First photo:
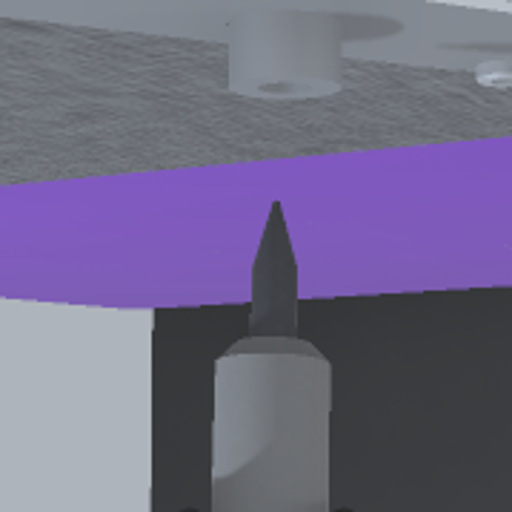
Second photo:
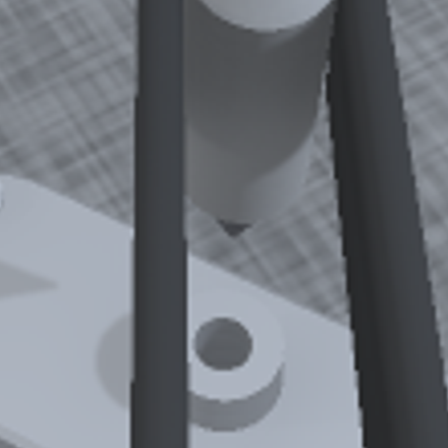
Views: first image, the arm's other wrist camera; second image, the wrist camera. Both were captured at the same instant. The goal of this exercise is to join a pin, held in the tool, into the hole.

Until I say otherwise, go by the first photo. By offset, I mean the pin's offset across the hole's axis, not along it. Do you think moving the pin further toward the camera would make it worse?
No

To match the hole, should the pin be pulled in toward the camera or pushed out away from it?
Pulled in

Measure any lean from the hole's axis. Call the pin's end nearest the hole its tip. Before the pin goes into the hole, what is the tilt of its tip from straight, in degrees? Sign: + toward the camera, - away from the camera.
-7°

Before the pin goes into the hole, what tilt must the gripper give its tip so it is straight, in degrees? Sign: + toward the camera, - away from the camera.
+7°

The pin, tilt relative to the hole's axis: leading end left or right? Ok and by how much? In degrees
Right, 1°
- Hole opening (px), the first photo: (284, 88)
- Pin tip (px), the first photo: (276, 201)
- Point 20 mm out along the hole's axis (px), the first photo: (285, 291)
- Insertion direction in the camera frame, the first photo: [0.00, -0.99, 0.14]
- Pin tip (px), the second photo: (232, 235)
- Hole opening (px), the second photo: (223, 344)
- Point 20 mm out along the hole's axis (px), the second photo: (226, 235)
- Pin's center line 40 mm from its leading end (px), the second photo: (255, 34)
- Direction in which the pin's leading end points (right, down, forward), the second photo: [0.04, 0.53, 0.85]
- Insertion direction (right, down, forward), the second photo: [0.06, 0.63, 0.77]
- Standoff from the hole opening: 10.5 mm
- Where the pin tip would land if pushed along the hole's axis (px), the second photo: (230, 291)
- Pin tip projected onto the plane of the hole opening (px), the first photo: (276, 99)
